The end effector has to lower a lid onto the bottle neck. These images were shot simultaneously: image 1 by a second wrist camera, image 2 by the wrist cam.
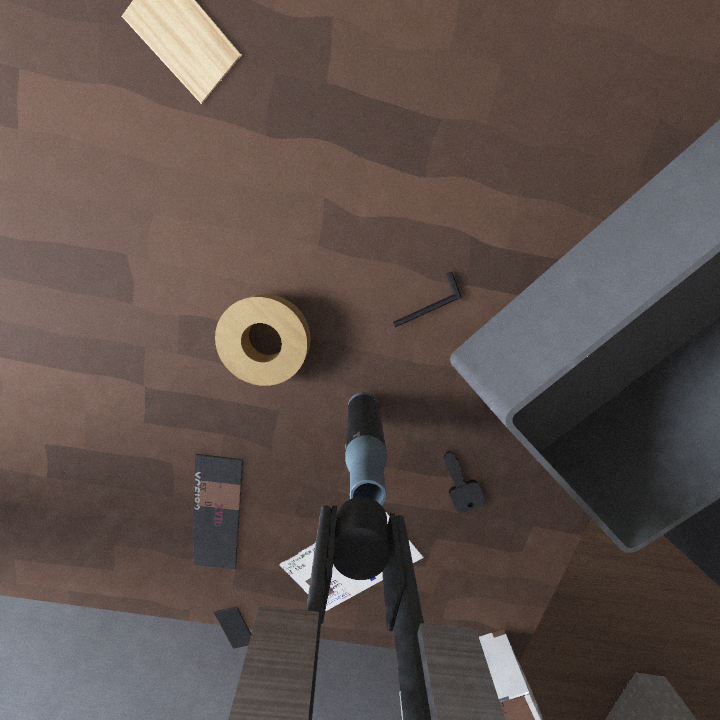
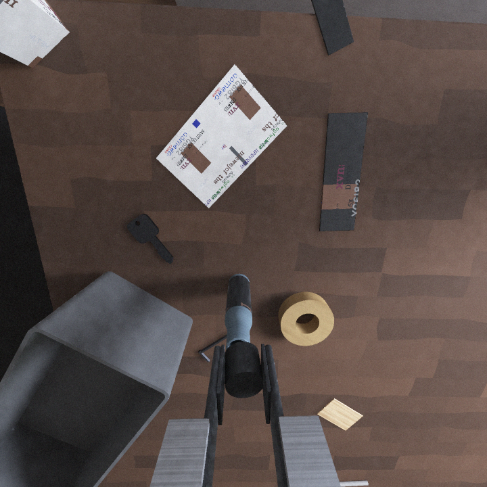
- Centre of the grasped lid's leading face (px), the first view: (361, 519)
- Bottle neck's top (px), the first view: (368, 496)
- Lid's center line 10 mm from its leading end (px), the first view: (360, 537)
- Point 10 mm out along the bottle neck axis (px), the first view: (369, 514)
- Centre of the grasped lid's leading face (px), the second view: (241, 353)
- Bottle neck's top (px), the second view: (238, 348)
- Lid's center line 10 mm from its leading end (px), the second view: (243, 370)
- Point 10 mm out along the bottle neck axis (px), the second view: (238, 361)
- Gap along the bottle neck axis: 8.4 mm
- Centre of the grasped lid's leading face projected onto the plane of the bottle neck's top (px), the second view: (241, 342)
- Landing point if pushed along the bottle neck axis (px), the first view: (361, 503)

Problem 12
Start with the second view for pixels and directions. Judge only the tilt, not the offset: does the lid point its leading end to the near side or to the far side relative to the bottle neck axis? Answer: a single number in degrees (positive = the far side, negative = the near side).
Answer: -7

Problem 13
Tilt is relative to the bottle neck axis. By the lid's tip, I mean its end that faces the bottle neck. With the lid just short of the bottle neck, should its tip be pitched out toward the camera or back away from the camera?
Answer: Back away from the camera

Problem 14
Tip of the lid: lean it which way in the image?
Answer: Right

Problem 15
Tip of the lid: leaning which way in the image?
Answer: Left

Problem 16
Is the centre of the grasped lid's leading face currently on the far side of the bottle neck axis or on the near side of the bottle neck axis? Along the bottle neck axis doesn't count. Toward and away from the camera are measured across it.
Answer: Near side

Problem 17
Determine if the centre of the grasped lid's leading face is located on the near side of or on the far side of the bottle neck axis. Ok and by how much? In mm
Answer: 3.8 mm to the near side

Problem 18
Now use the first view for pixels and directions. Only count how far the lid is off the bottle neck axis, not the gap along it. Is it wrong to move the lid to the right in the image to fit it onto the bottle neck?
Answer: No

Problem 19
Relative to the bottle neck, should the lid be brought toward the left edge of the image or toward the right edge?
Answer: It should be brought toward the right edge.
